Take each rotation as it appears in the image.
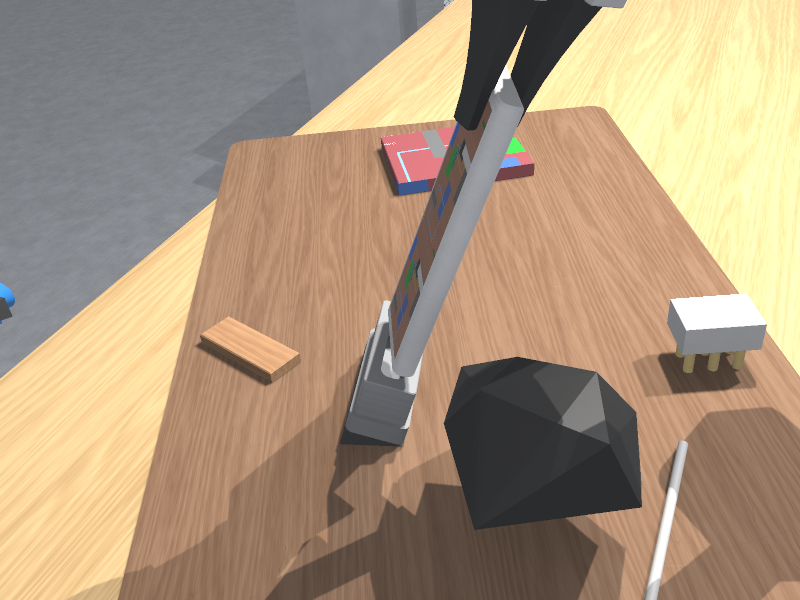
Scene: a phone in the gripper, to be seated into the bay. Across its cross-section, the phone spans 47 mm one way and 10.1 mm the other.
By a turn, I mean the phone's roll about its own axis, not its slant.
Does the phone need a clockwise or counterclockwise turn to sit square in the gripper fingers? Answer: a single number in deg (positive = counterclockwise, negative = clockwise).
32
